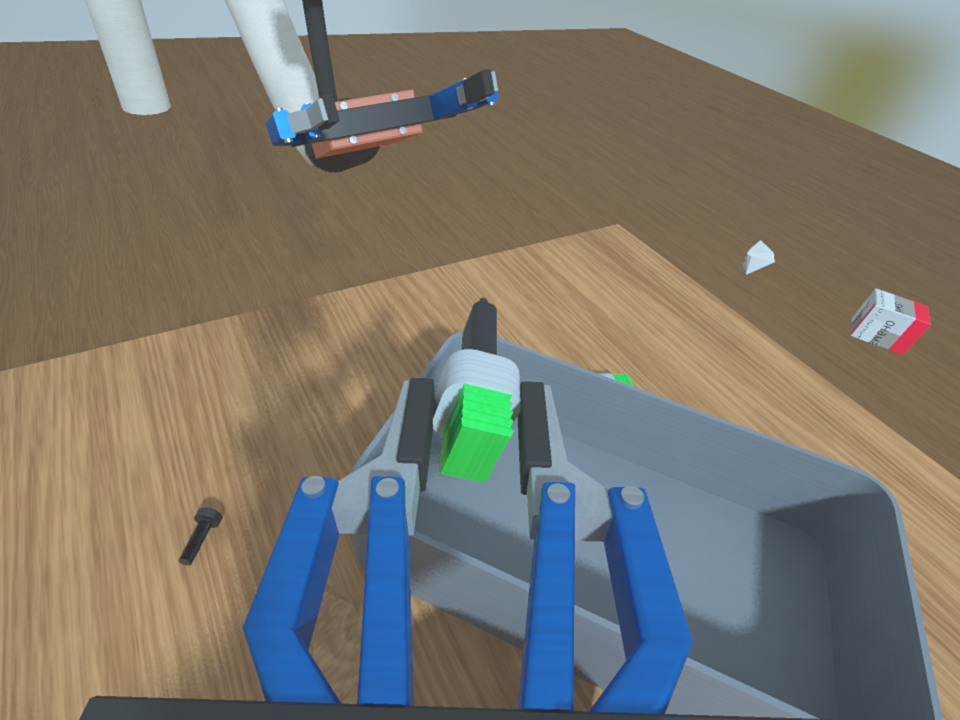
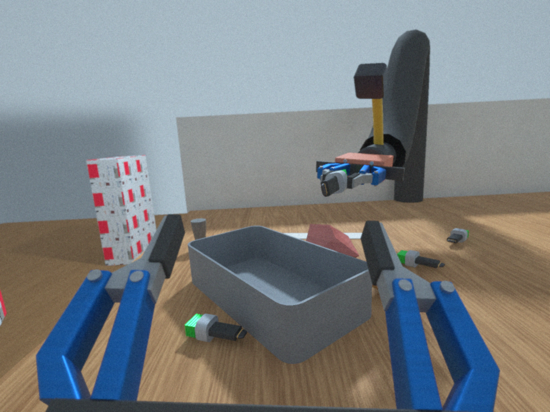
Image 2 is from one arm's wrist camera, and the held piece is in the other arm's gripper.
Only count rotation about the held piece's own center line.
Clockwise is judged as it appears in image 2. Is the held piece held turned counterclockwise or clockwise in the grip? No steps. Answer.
counterclockwise
